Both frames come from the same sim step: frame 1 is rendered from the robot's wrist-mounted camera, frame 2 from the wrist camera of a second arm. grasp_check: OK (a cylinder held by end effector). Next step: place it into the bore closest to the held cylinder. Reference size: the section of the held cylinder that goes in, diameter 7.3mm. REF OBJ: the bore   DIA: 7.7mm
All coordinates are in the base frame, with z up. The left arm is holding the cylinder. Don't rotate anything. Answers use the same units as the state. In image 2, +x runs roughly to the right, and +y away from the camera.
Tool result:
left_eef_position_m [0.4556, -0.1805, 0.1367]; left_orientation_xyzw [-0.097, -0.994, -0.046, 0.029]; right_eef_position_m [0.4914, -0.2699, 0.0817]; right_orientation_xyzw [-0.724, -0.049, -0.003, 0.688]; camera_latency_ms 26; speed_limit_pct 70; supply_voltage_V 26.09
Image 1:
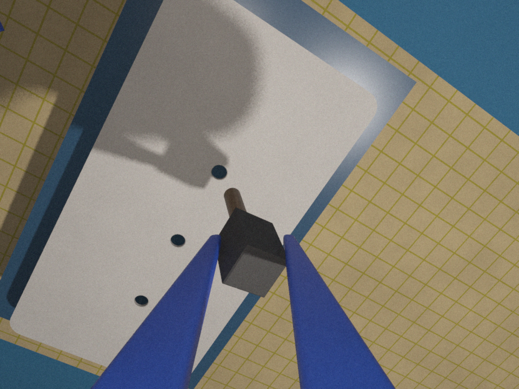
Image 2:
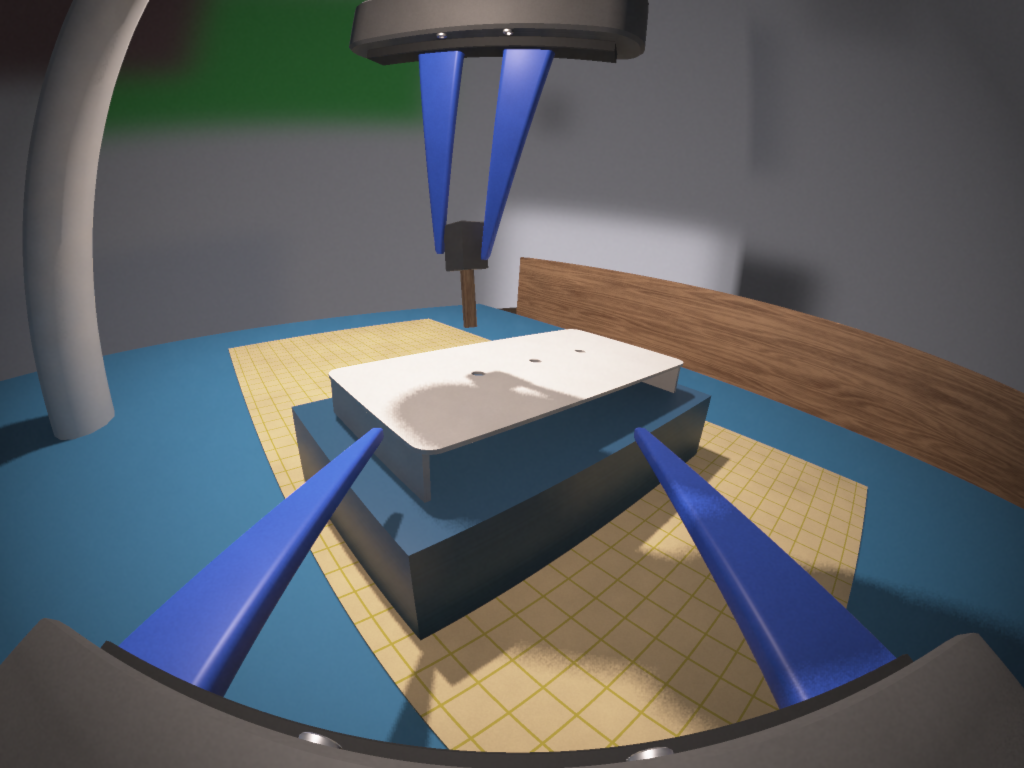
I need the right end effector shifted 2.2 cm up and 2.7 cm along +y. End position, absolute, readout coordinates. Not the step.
[0.4914, -0.2429, 0.1037]
